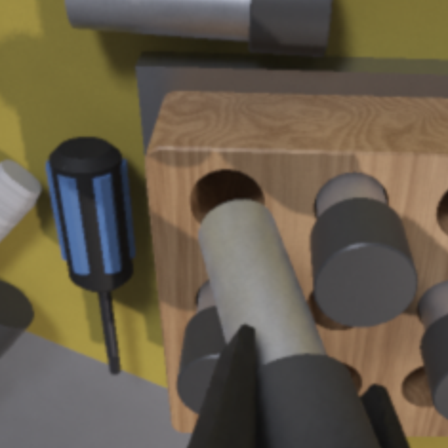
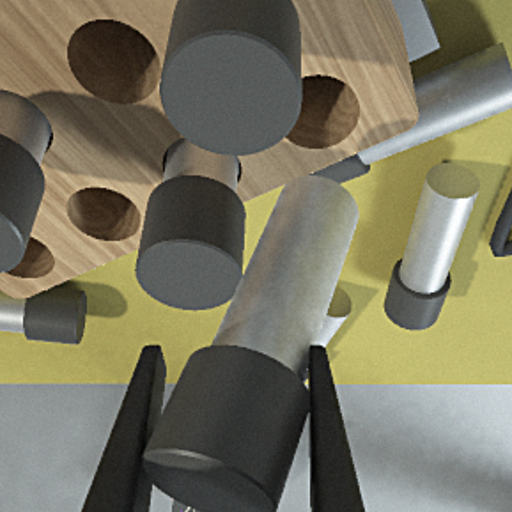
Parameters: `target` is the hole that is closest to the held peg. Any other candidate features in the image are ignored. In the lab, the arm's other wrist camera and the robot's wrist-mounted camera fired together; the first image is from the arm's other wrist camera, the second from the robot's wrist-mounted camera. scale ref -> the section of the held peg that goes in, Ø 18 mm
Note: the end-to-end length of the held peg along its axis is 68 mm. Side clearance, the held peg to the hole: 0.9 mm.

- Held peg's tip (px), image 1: (237, 231)
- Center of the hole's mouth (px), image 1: (227, 203)
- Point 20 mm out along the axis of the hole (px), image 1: (223, 244)
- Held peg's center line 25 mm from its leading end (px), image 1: (262, 308)
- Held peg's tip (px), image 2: (318, 208)
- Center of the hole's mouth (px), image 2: (316, 113)
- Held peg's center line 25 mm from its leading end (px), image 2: (285, 292)
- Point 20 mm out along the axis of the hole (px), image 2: (319, 170)
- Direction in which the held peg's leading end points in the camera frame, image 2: [0.28, -0.77, 0.57]
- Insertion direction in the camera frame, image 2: [0.00, -0.81, 0.59]
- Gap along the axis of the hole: 24 mm
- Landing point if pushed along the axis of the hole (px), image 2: (316, 139)
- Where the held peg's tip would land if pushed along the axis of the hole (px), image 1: (240, 182)
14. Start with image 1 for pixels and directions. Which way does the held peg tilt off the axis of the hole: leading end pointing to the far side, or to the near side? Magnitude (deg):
Near side, 7 degrees
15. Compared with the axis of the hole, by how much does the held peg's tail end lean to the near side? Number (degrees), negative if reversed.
-7
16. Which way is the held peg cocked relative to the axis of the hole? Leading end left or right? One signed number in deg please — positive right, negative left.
-15
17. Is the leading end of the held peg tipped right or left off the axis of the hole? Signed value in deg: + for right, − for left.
-15
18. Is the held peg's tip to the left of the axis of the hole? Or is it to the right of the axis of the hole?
Right
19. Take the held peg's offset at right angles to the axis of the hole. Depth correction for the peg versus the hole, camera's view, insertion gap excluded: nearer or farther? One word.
farther
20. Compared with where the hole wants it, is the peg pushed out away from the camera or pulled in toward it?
Pulled in
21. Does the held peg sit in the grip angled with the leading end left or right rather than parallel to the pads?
Left
